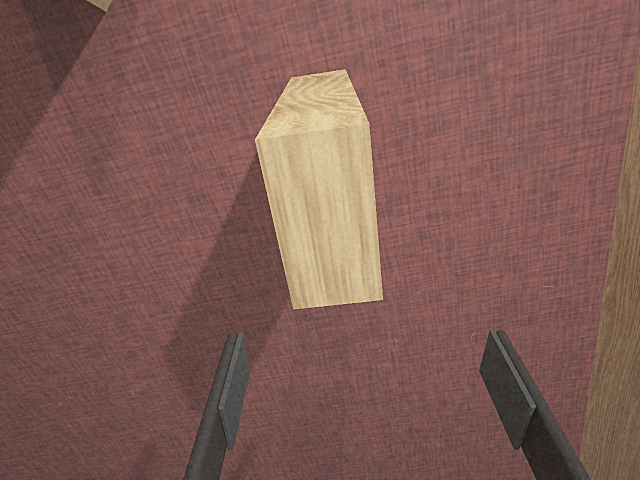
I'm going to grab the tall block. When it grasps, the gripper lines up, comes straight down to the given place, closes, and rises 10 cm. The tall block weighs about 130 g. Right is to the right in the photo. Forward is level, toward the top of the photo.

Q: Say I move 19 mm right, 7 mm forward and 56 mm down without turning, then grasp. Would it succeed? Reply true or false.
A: false

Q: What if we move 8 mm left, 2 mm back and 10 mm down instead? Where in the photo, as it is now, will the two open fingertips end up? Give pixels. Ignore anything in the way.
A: (226, 333) and (443, 331)

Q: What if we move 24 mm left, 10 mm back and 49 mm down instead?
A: (211, 280) and (374, 278)
